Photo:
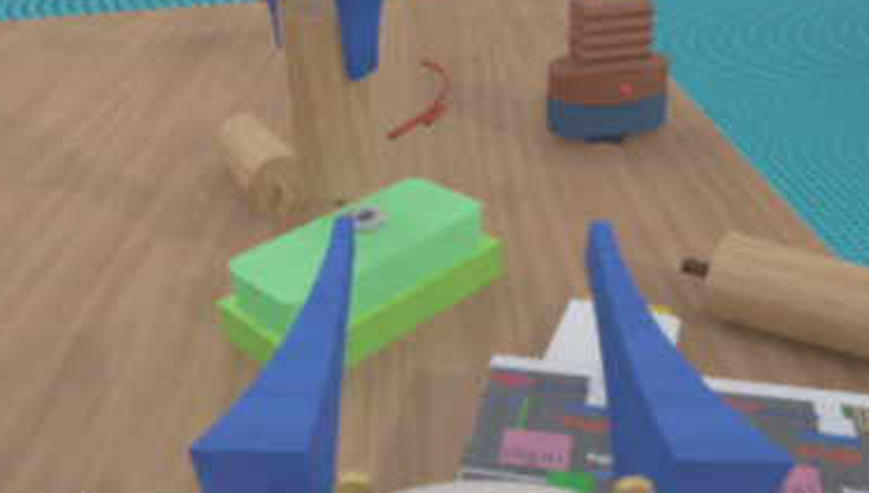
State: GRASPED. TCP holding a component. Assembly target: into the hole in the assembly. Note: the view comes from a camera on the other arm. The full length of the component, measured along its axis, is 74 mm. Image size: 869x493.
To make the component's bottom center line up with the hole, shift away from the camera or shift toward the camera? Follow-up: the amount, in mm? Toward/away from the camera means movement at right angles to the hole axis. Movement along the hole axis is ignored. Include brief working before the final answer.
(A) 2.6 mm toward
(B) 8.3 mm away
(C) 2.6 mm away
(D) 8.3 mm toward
Bottom at [340, 202], hole at [363, 215]
Gap along the axis ≈ 1.8 mm
Pushed straight in, it lands at [341, 206]
Its miss has a component of 11.0 px away from the camera
Scale that way ≈ 1.32 px/mm
Offset = 11.0 / 1.32 = 8.3 mm
Answer: D
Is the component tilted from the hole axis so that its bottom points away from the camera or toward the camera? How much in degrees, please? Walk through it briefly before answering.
If it were straight, the component would be seen about 64° from end-on
It's seen about 52° from end-on
Its tail end leans 64 - 52 = 12° toward the camera, so its bottom points away from the camera
Answer: 12° away
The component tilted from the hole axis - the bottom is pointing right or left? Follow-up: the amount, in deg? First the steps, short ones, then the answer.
Bottom at [340, 202]
50 mm back along its center line: [327, 74]
If it were straight, that would be at [322, 61]
The difference has a component of 4.5 px right
At about 3.22 px/mm, that's 4.5 / 3.22 = 1.4 mm
Its tail end leans asin(1.4 / 50) = 2° that way, so its bottom points left
Answer: 2° left
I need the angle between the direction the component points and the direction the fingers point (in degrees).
0
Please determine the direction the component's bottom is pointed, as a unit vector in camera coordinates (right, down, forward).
[0.01, 0.75, 0.66]
